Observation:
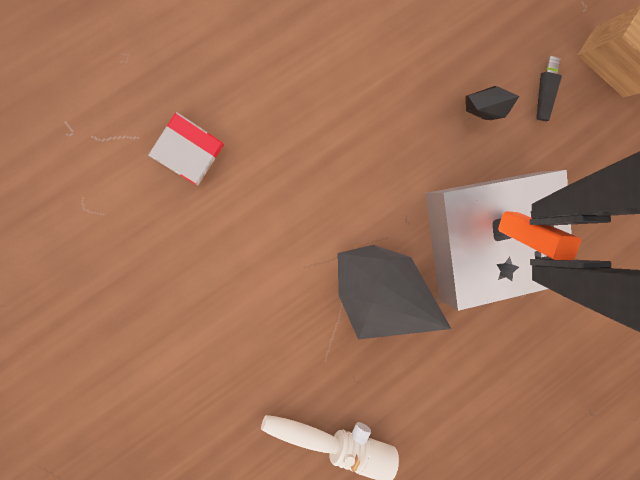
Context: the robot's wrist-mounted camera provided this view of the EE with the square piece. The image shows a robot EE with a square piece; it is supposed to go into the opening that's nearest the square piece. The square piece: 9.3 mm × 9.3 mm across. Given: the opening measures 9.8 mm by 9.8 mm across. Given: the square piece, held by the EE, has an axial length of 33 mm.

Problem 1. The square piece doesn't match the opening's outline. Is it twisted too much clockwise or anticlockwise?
clockwise

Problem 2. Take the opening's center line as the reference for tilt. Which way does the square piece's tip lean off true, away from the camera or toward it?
Toward

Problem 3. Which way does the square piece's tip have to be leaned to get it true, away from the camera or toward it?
Away

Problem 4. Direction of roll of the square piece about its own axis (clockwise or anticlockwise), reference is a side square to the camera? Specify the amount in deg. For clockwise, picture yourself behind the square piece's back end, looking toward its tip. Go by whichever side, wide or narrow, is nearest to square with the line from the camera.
Anticlockwise, 17°

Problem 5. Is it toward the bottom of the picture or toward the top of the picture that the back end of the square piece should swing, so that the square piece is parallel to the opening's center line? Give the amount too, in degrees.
Up, 13°

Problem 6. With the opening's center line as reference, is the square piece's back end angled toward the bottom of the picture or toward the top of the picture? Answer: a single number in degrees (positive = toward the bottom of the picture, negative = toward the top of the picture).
13

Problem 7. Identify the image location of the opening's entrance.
(503, 229)

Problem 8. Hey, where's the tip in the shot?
(509, 222)

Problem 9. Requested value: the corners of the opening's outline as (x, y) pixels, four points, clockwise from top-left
(491, 220), (511, 216), (514, 237), (494, 242)

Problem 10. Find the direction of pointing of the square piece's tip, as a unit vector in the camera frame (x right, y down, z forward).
[-0.19, -0.34, 0.92]

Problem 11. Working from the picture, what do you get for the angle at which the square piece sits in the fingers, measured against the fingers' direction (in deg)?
20°

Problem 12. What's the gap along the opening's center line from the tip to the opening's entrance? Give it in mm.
2.6 mm

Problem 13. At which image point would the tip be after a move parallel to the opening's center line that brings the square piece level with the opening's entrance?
(506, 221)
